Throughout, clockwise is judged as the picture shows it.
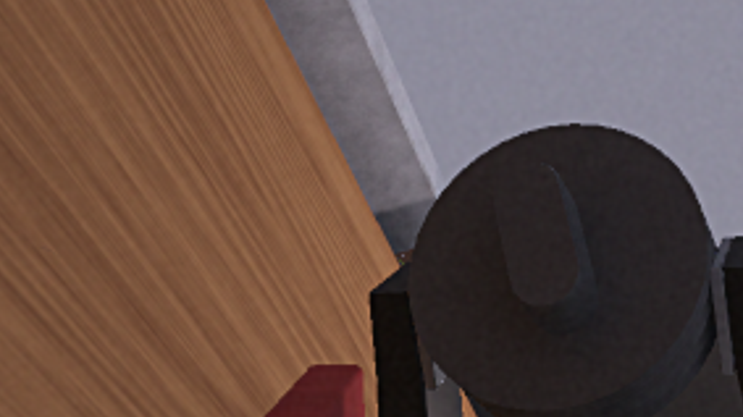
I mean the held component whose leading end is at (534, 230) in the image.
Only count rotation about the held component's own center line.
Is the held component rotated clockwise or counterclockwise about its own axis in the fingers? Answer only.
Counterclockwise

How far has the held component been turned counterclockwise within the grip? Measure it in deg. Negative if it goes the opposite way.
15
